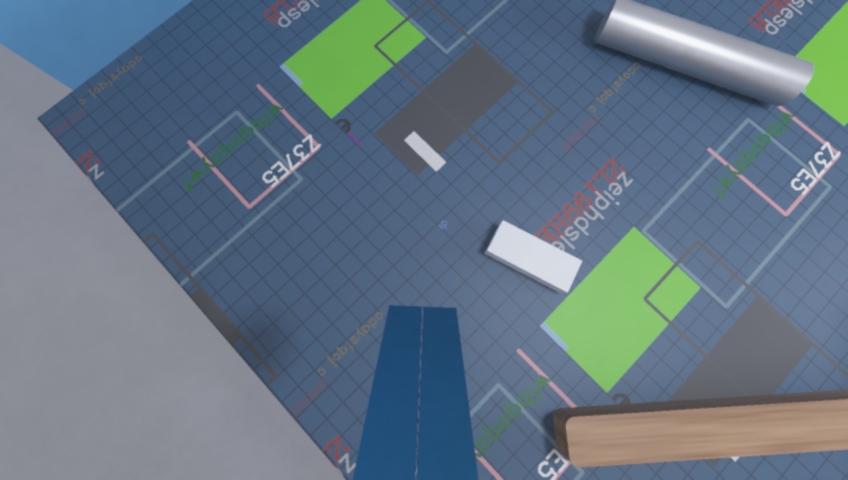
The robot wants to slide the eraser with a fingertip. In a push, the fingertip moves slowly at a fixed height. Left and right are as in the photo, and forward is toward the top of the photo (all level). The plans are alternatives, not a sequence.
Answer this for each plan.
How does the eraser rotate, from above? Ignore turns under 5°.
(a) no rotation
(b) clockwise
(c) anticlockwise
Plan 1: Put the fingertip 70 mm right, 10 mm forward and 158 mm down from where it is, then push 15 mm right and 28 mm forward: c
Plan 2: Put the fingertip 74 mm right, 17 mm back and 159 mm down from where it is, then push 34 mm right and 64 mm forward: c
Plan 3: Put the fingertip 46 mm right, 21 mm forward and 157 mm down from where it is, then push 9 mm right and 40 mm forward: b
